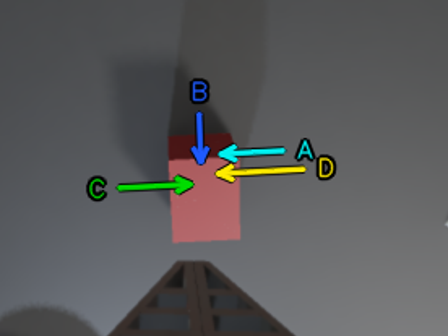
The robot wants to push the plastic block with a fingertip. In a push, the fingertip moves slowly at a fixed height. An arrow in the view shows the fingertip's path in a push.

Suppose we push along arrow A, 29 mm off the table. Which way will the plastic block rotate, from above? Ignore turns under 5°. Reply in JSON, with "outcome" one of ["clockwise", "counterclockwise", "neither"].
{"outcome": "counterclockwise"}
